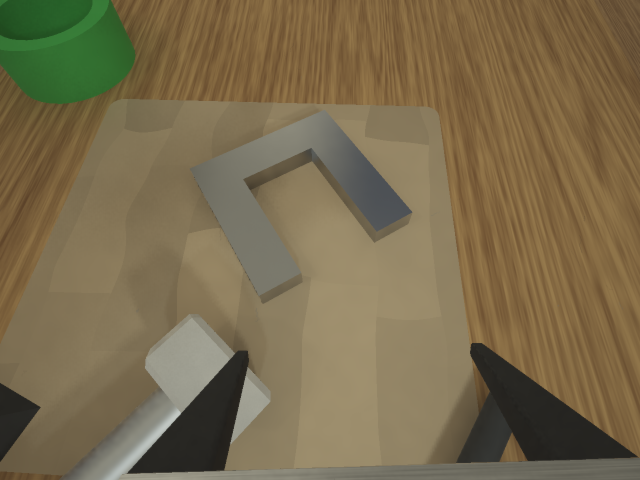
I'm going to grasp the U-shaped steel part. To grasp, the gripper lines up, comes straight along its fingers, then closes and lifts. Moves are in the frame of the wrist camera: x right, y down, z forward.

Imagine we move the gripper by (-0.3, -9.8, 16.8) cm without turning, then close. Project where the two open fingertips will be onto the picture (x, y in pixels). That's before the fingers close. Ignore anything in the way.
(287, 150) and (374, 147)

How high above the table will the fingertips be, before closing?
1.0 cm

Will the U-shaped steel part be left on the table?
Yes.
